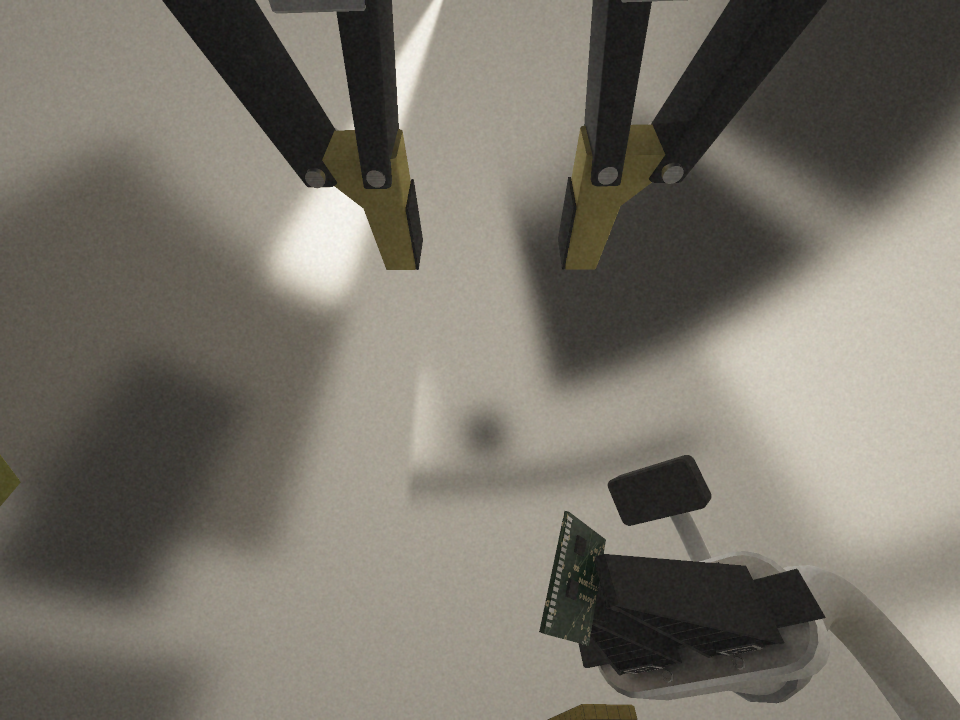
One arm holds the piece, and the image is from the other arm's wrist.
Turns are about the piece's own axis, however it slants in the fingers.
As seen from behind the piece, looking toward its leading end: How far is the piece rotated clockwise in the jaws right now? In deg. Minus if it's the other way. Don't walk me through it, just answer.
-28
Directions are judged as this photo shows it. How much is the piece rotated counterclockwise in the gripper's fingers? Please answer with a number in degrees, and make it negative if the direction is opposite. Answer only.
-28
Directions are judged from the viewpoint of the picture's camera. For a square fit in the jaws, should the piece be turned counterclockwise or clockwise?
Counterclockwise
